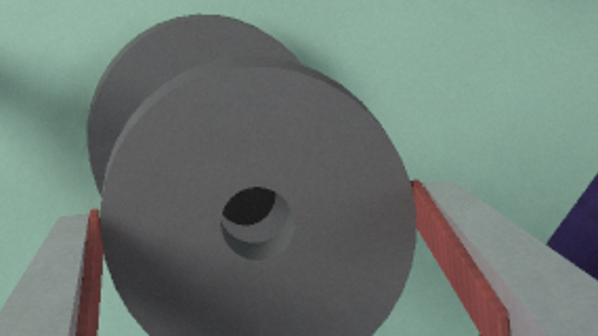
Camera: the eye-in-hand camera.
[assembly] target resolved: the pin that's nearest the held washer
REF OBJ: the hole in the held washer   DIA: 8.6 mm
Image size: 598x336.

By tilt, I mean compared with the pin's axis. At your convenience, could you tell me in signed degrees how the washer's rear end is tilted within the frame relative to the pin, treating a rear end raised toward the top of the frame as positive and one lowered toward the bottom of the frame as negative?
-5°
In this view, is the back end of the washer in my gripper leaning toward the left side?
Yes
